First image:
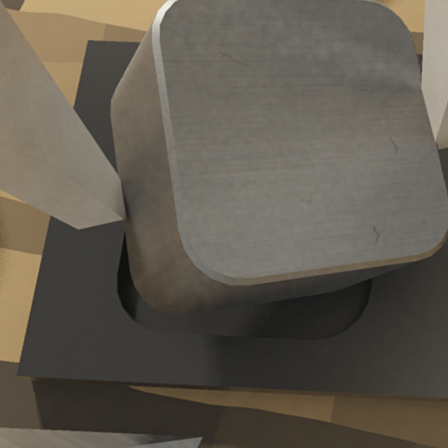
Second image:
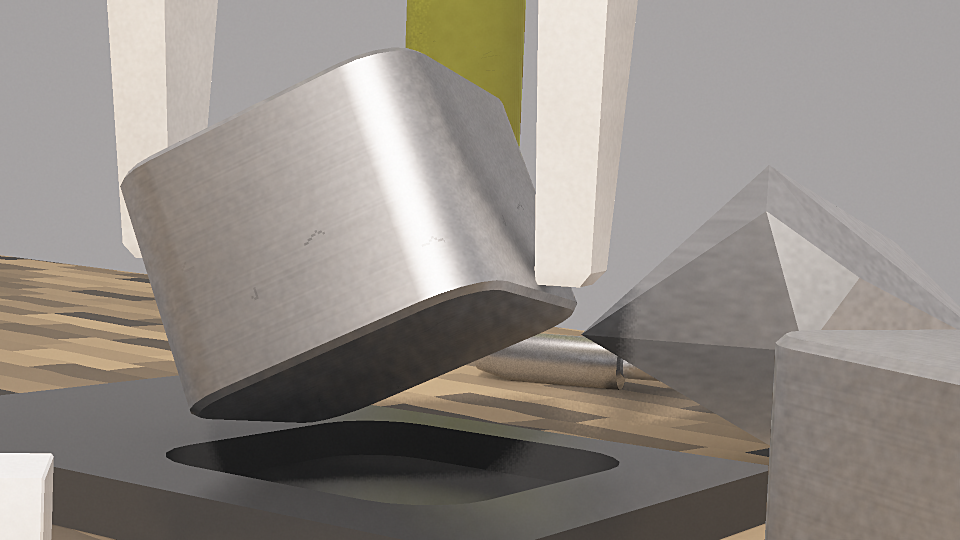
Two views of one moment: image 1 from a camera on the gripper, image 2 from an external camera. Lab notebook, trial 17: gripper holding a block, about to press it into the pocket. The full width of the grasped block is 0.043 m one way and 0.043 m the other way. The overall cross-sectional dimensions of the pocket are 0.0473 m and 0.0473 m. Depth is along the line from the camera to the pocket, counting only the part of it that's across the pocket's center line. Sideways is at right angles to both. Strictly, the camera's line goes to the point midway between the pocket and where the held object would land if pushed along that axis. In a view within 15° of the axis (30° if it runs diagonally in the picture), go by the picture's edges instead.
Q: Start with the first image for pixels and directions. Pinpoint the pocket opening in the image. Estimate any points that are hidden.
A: [251, 211]
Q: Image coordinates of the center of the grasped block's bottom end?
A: [242, 182]
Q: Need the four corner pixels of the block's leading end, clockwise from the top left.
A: [109, 75], [325, 73], [366, 282], [140, 317]
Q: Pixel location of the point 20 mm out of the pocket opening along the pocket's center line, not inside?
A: [235, 174]
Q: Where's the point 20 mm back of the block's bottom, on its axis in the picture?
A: [284, 149]
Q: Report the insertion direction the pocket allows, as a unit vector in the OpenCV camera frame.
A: [0.00, 0.39, 0.92]
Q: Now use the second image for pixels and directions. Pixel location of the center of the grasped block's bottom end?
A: [394, 362]
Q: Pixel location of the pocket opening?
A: [396, 457]
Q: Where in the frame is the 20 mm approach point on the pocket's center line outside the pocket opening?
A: [402, 301]
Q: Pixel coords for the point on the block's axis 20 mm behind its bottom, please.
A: [345, 219]
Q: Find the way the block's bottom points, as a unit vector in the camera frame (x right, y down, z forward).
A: [0.33, 0.92, -0.23]
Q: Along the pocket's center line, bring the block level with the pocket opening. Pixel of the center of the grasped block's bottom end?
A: [390, 458]
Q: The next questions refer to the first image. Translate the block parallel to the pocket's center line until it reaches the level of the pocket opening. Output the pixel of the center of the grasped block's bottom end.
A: [252, 205]
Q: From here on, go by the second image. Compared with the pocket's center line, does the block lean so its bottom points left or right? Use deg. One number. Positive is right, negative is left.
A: +21
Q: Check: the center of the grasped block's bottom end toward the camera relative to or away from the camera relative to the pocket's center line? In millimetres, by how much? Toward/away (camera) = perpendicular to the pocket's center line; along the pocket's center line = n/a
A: Toward, 1 mm
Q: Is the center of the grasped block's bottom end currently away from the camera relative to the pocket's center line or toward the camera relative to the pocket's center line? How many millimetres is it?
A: Toward, 1 mm
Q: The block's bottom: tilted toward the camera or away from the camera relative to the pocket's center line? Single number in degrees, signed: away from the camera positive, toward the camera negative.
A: -19
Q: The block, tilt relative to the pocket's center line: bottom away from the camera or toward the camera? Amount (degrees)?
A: Toward, 19°
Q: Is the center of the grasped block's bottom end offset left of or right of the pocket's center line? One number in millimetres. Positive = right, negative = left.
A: -1
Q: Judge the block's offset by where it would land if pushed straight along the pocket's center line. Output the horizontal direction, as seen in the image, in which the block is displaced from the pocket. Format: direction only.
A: left
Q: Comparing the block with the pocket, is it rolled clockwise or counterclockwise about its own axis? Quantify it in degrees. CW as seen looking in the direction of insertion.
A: Counterclockwise, 16°
